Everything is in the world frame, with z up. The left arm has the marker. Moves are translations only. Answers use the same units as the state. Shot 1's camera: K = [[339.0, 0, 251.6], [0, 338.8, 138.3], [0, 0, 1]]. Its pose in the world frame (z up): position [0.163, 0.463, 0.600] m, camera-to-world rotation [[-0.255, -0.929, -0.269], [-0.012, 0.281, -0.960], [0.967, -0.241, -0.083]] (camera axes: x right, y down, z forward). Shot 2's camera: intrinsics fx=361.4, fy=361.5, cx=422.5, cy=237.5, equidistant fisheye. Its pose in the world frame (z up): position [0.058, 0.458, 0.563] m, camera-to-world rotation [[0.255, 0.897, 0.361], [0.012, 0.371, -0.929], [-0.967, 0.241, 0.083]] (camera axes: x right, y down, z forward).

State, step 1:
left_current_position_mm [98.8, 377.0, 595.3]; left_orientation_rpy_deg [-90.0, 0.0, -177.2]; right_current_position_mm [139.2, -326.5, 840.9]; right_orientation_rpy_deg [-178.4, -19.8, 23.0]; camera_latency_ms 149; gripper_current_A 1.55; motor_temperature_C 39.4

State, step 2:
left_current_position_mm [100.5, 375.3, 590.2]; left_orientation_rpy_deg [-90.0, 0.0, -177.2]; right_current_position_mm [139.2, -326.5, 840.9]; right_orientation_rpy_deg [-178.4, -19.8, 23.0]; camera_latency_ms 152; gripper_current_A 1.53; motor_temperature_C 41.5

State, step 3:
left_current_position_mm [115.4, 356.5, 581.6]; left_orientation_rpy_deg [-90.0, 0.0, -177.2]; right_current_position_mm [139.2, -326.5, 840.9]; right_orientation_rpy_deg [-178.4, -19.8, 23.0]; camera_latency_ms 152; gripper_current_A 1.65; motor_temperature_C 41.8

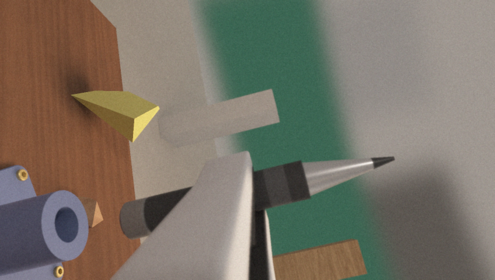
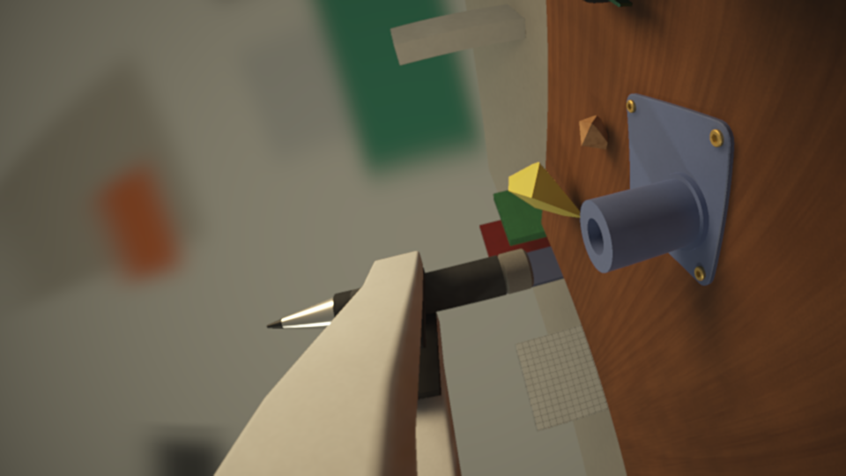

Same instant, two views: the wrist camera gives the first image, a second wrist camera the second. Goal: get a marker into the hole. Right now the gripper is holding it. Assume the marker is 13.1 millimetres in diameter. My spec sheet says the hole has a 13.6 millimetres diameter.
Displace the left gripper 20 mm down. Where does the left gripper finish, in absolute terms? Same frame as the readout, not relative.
[115.4, 356.5, 561.6]
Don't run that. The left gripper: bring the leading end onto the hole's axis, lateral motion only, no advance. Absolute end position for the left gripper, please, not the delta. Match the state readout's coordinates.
[115.7, 347.3, 581.6]
